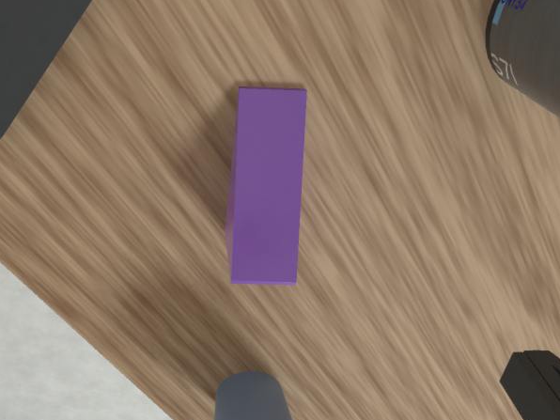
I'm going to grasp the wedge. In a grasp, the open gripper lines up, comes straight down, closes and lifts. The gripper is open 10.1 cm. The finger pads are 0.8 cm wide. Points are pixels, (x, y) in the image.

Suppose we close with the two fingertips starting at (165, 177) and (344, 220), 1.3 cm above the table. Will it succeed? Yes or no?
Yes
